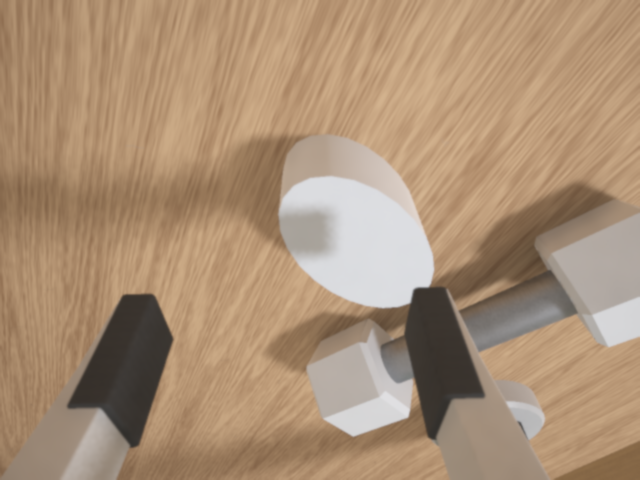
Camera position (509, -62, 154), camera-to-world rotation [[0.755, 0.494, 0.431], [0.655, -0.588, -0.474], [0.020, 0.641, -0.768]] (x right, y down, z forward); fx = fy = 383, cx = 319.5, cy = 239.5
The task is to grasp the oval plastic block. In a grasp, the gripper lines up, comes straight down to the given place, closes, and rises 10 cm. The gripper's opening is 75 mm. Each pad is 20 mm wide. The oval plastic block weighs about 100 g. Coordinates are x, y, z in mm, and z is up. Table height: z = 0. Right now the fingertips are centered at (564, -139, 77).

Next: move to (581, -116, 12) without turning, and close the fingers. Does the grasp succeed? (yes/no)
yes
